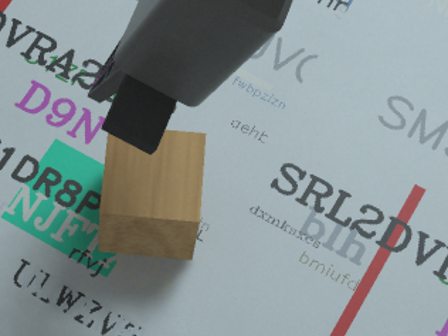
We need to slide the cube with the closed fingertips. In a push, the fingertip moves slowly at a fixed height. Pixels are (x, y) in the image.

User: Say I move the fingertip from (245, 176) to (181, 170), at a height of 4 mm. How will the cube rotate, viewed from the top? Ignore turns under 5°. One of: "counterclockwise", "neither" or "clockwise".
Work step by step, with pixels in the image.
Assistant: In the image, it goes mostly left.
The center of mass is at (151, 193). Projected to the push's height, it's at (149, 209).
The push's line passes above the center of mass.
Pushing left, above the center of mass, turns it counterclockwise.
Answer: counterclockwise
